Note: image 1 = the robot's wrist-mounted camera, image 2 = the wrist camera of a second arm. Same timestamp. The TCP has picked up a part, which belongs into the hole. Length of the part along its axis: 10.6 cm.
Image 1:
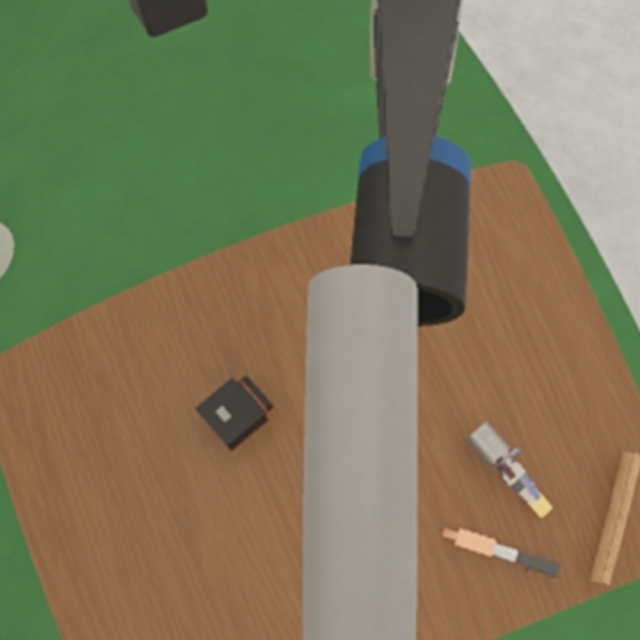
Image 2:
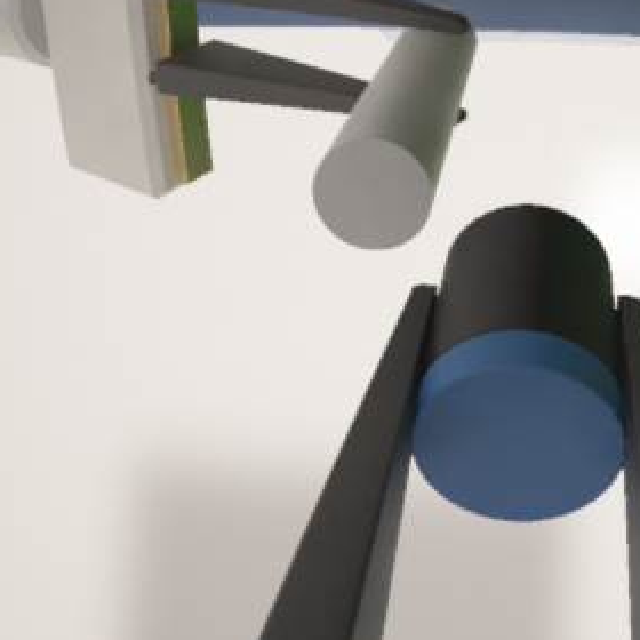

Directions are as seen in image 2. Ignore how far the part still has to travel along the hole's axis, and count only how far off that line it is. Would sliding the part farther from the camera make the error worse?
No
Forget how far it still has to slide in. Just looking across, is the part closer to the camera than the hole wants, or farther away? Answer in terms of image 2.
closer
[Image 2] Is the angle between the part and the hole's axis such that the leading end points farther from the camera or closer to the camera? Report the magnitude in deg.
Closer, 4°
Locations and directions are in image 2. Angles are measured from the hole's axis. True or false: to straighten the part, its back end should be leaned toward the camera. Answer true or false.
true
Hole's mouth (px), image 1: (406, 306)
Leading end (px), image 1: (362, 287)
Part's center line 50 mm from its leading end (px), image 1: (359, 543)
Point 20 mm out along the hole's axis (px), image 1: (400, 386)
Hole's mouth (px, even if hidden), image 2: (528, 276)
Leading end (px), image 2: (371, 195)
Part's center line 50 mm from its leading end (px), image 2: (412, 103)
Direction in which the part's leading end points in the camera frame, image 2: [-0.02, 0.46, -0.89]
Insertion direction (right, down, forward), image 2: [-0.03, 0.51, -0.86]
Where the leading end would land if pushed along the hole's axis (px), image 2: (362, 218)
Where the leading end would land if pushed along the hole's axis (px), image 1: (365, 253)
